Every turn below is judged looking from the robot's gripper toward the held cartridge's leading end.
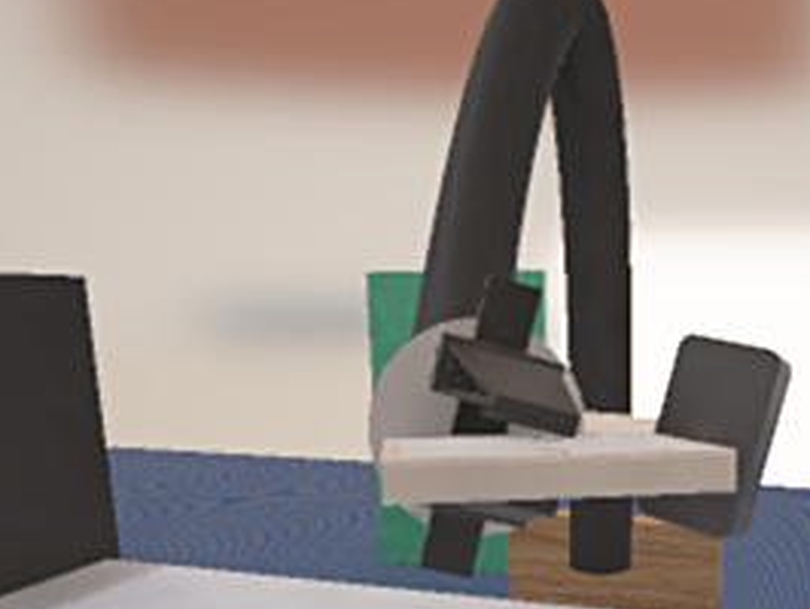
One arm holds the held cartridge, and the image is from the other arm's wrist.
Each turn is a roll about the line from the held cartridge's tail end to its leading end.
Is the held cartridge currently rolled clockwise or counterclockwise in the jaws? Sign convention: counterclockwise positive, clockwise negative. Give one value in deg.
-15
